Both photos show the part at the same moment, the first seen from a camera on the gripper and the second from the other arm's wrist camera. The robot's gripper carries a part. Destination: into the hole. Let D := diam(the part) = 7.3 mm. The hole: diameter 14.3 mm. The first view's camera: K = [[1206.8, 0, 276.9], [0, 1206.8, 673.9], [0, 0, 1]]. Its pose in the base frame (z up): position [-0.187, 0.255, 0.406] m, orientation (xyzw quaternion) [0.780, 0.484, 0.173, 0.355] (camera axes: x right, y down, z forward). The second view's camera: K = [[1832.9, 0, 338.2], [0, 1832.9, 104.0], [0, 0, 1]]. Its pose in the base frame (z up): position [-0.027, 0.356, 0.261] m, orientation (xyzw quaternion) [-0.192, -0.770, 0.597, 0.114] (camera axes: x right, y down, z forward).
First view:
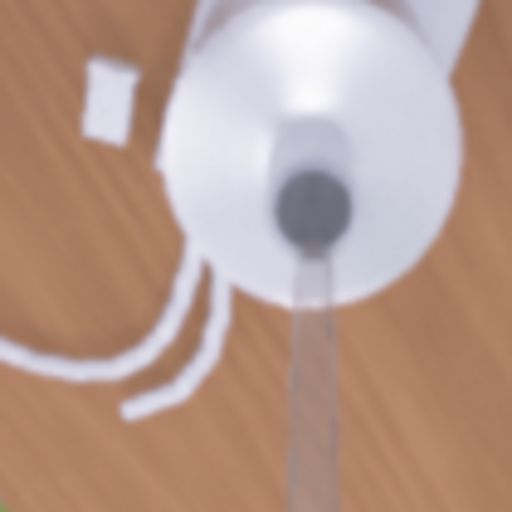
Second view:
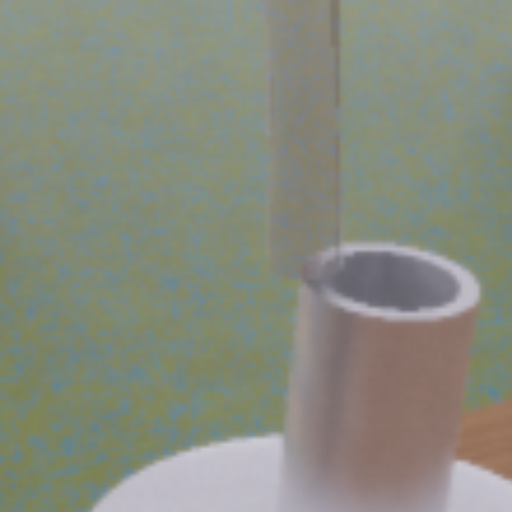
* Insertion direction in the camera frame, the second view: [-0.11, 0.94, 0.32]
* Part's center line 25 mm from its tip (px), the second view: (302, 25)
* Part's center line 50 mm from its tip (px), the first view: (313, 404)
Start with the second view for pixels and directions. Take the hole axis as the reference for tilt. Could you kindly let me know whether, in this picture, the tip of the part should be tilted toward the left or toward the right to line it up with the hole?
The tip should be tilted toward the left.
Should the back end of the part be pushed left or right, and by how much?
Right, 7°
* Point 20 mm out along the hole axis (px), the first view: (314, 246)
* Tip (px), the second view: (305, 265)
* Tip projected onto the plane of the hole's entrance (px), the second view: (304, 271)
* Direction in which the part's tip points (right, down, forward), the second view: [0.01, 0.95, 0.31]
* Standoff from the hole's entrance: 0.6 mm
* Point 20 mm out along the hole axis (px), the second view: (414, 92)
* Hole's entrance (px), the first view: (313, 211)
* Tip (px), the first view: (313, 260)
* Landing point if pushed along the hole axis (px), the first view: (313, 259)
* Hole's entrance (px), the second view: (390, 280)
